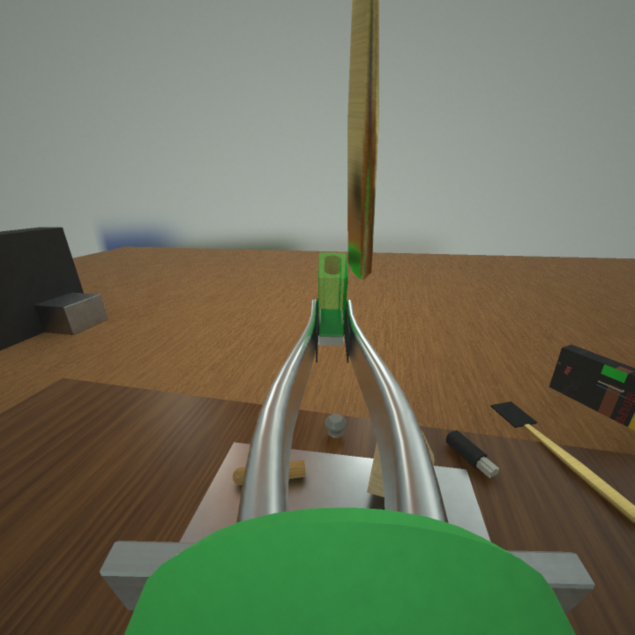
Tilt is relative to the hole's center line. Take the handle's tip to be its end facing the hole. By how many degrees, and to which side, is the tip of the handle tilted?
4° to the right

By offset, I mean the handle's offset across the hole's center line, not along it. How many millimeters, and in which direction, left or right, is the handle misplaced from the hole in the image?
12.8 mm, right

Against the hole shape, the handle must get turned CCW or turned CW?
CW

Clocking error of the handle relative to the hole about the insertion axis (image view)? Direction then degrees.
CCW 23 deg

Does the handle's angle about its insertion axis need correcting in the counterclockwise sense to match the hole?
No.

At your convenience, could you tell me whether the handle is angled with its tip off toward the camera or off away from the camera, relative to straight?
Toward

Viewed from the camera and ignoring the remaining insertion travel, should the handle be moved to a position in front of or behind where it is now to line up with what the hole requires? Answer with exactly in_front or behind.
behind
